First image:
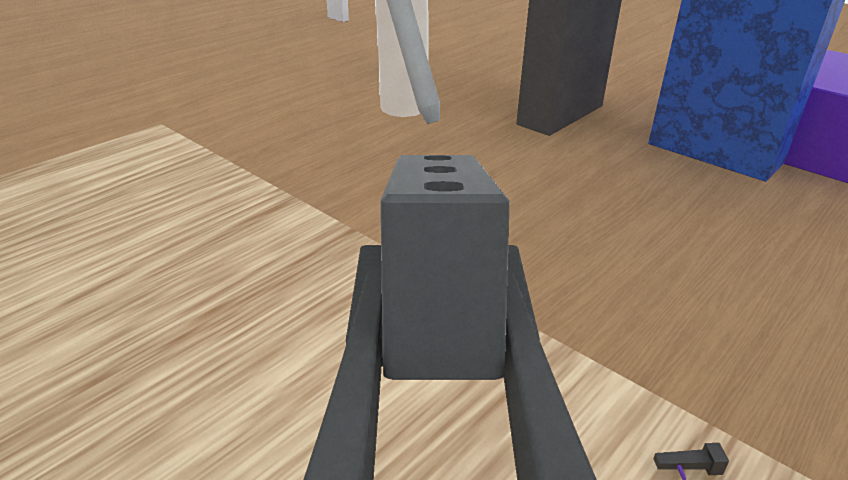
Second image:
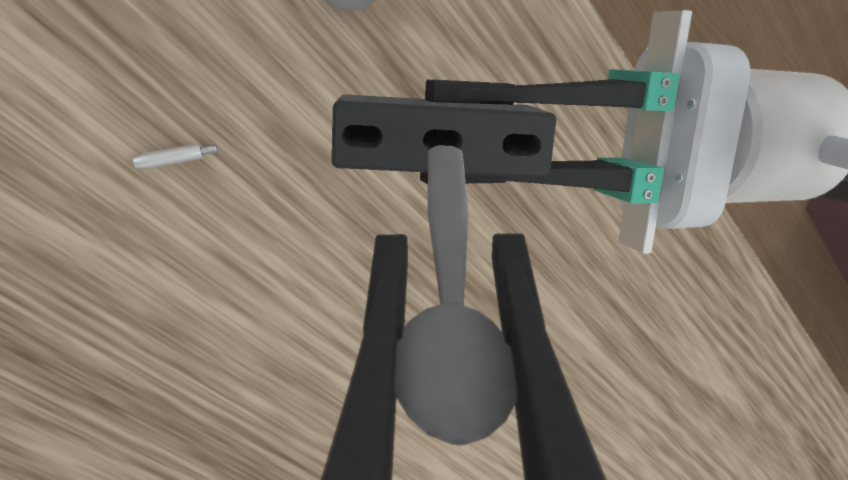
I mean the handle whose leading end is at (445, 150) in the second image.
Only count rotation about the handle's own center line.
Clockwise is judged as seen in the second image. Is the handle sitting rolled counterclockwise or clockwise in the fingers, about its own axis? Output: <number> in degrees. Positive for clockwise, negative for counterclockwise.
+4
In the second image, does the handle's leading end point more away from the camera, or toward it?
Away
